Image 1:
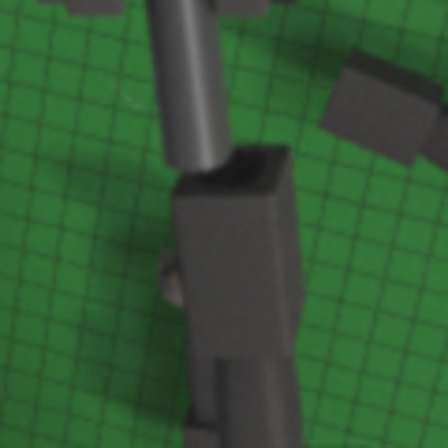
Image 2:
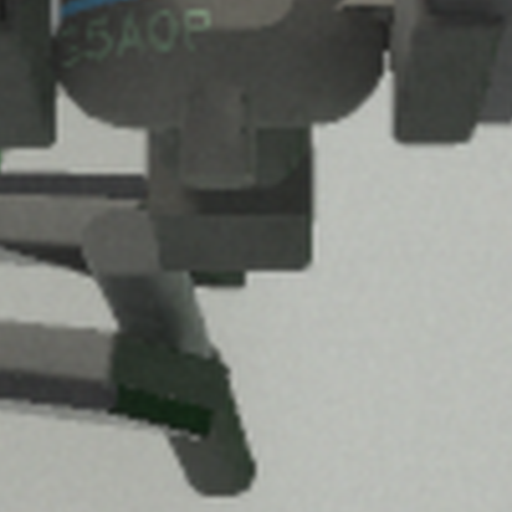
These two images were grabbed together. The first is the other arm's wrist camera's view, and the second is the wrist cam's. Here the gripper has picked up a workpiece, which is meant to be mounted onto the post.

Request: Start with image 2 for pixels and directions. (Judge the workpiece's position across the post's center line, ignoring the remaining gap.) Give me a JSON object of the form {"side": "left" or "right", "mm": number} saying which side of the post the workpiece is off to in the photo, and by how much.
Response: {"side": "right", "mm": 13}

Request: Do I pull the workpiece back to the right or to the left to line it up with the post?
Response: left

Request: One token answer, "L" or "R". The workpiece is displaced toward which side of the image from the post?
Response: R

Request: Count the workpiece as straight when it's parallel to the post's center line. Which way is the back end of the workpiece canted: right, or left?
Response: It's canted right.

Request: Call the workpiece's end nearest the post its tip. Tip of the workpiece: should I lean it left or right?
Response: Right.

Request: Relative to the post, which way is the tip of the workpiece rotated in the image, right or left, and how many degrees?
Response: Left, 2 degrees
